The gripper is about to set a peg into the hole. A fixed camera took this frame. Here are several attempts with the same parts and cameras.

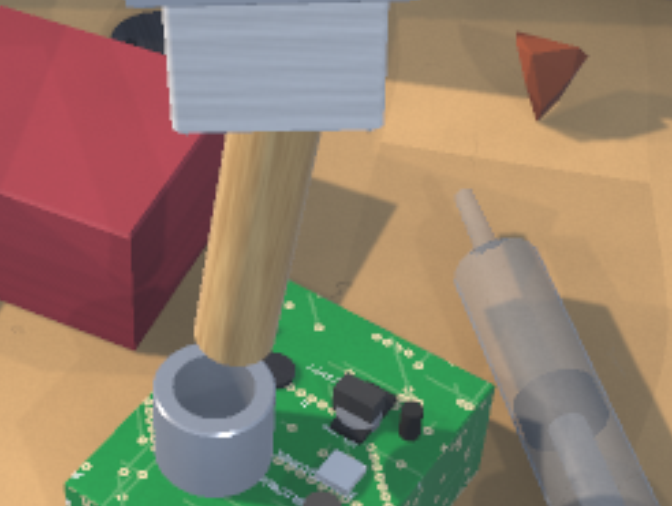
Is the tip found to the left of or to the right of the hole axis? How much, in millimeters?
3 mm right
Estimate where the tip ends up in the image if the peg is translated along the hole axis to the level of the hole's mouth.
(233, 386)
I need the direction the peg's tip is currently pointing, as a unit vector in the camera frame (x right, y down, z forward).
[-0.04, 0.65, 0.76]

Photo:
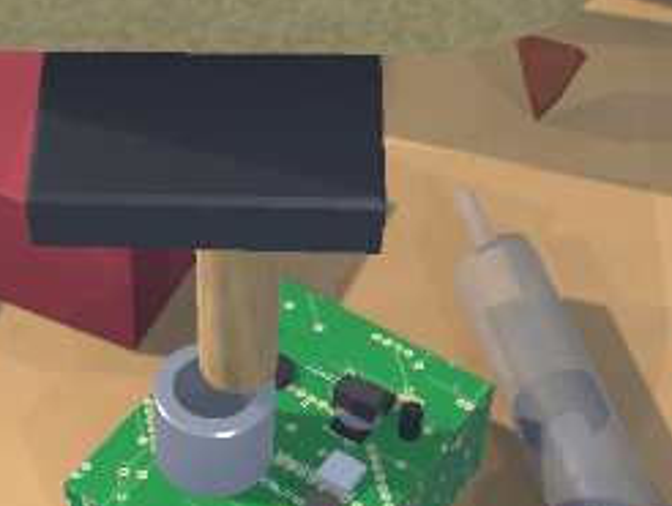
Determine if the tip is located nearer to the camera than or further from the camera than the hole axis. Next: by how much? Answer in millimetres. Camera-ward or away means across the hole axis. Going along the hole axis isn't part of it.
3 mm further
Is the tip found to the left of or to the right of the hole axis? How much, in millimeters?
3 mm right
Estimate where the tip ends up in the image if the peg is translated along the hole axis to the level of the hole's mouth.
(237, 371)
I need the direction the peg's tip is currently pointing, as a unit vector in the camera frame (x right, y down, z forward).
[0.08, 0.59, 0.81]

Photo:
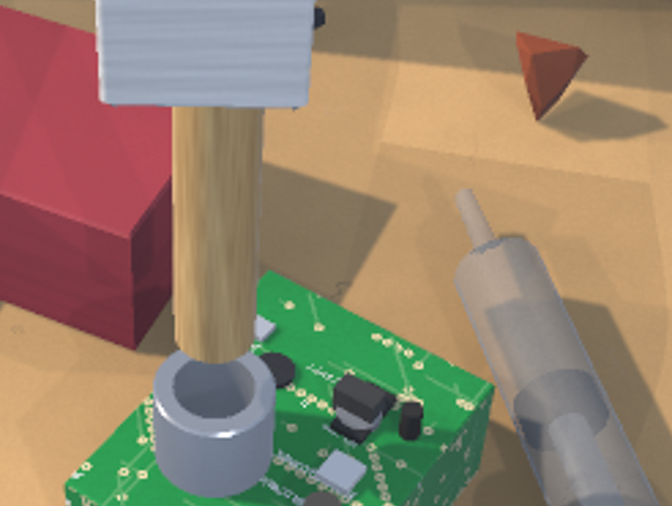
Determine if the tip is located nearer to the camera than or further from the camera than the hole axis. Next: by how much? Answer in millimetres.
0 mm
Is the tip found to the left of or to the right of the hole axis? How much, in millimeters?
0 mm
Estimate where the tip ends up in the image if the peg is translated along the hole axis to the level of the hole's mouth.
(214, 386)
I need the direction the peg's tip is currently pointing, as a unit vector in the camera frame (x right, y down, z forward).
[0.06, 0.70, 0.71]

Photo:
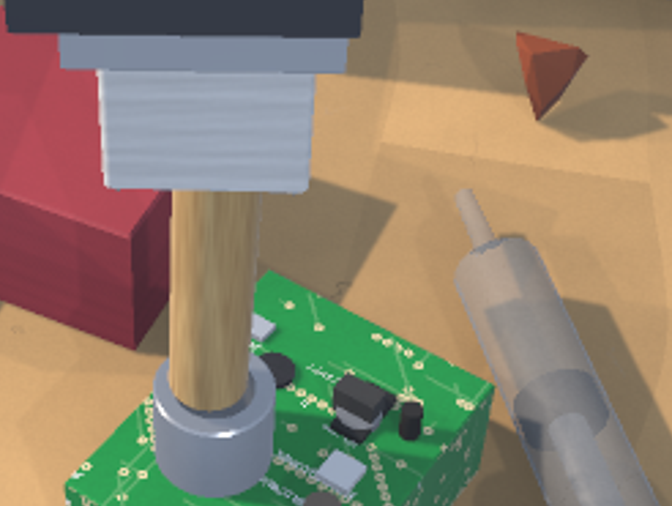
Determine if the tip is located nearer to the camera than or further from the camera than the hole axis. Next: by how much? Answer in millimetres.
1 mm nearer
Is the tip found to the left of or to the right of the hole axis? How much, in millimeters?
1 mm left
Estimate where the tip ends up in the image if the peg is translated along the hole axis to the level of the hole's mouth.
(207, 393)
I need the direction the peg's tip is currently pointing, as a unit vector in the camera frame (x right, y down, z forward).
[0.04, 0.66, 0.75]

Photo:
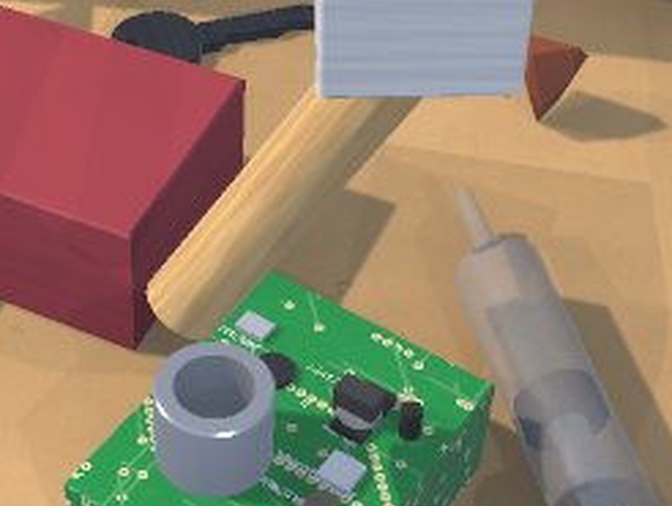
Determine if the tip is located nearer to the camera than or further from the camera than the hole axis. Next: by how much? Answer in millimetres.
1 mm further
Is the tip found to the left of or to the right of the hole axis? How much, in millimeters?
5 mm left
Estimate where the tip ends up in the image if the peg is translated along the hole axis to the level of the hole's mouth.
(182, 383)
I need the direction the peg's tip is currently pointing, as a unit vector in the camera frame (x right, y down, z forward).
[-0.49, 0.65, 0.58]

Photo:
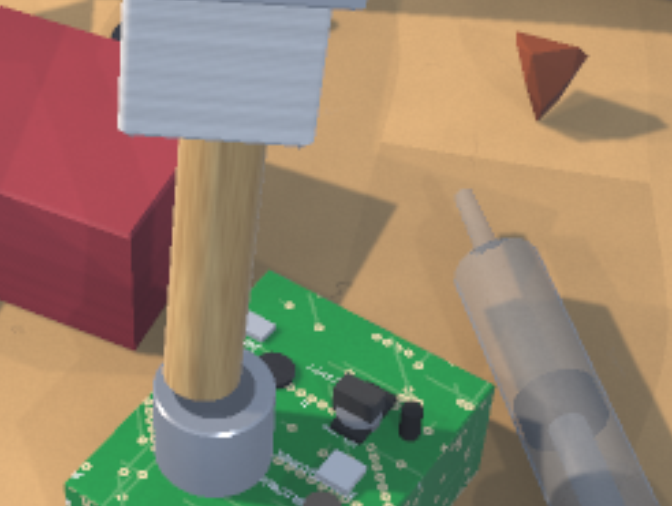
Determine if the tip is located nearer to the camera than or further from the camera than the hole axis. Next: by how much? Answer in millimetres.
2 mm further
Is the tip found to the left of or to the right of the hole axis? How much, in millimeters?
2 mm left
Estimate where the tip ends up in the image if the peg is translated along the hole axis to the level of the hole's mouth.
(201, 377)
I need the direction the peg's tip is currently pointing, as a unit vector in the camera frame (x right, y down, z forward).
[-0.01, 0.74, 0.67]

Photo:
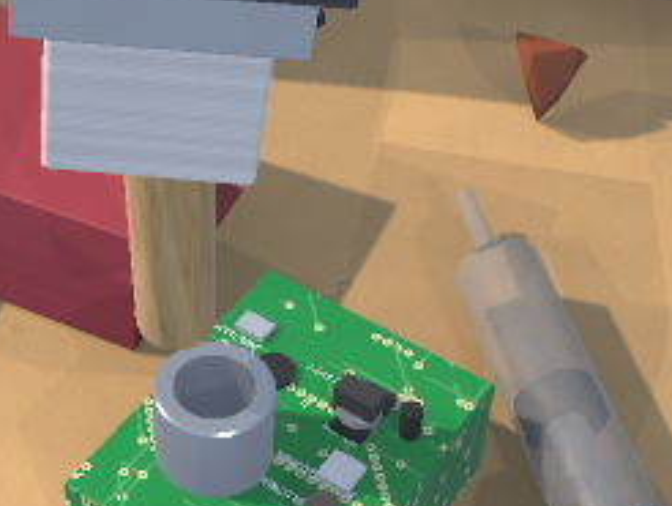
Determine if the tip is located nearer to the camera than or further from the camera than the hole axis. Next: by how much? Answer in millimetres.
2 mm further
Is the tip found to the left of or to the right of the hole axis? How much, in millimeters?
5 mm left
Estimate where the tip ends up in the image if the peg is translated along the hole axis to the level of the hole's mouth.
(176, 373)
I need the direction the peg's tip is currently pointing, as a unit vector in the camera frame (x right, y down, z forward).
[0.08, 0.53, 0.84]

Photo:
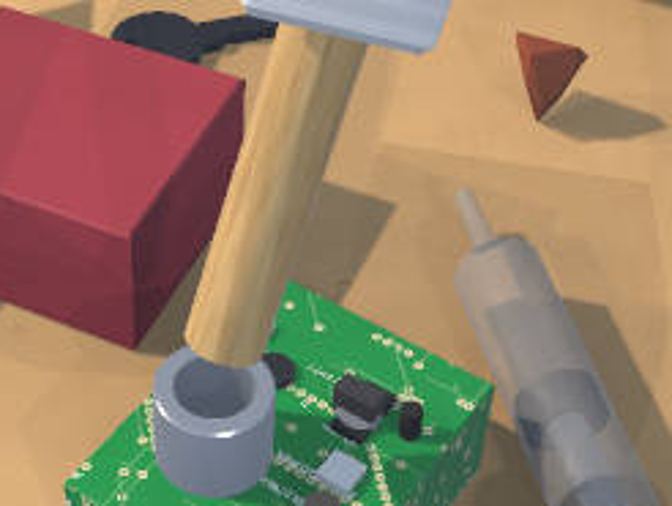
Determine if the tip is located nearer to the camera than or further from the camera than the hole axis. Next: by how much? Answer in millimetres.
2 mm nearer
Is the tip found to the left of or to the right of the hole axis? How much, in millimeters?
1 mm right
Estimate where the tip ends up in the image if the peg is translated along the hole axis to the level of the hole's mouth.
(222, 398)
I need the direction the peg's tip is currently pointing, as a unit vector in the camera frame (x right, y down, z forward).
[-0.21, 0.83, 0.51]
